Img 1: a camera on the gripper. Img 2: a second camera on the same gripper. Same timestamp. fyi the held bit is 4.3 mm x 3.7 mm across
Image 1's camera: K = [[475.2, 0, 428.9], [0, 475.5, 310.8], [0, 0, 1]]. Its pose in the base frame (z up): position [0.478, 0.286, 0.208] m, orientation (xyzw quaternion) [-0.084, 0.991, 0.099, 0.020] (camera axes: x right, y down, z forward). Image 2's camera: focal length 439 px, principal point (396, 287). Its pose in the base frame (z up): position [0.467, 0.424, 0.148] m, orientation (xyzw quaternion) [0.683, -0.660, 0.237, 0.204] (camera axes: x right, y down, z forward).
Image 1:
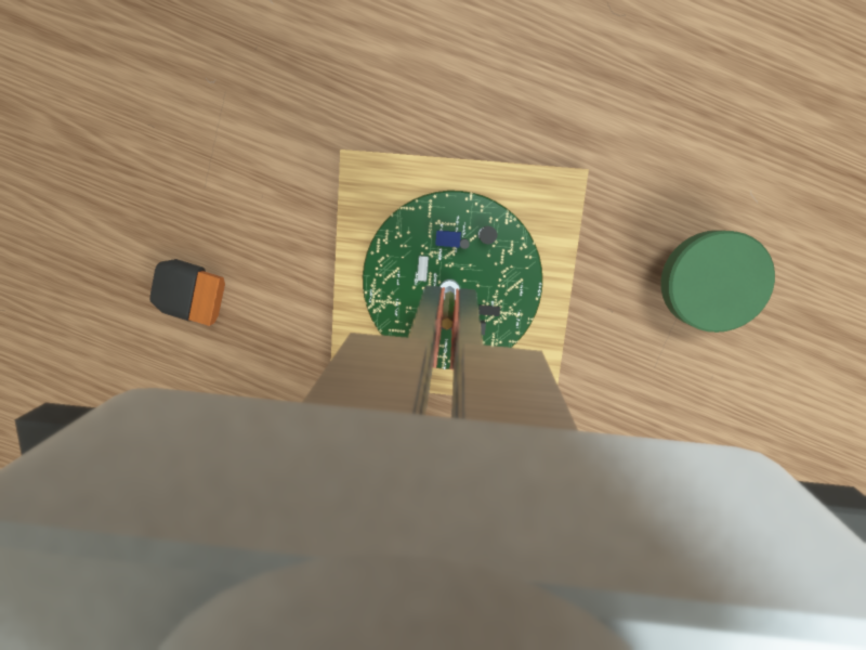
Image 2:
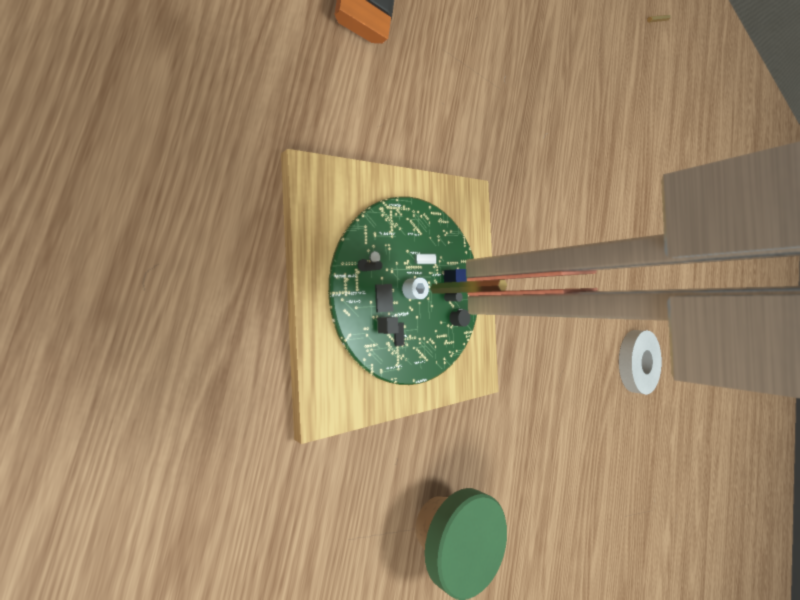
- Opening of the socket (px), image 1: (449, 291)
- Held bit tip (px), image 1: (449, 296)
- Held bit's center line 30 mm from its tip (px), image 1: (447, 318)
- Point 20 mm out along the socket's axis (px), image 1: (448, 299)
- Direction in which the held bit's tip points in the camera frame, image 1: [0.06, -0.28, 0.96]
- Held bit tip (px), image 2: (434, 288)
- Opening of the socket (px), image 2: (420, 288)
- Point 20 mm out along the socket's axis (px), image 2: (456, 286)
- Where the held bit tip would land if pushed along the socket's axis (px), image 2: (419, 289)
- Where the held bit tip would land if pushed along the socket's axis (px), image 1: (450, 292)
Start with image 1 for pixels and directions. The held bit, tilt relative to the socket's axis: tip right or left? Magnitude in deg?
0°
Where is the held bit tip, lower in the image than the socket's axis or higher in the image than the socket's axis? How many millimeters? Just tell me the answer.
Lower, 0.5 mm
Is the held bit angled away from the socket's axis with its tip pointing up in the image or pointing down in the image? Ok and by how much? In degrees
Up, 5°
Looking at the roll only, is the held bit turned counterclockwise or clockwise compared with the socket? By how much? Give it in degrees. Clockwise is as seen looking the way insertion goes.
0°
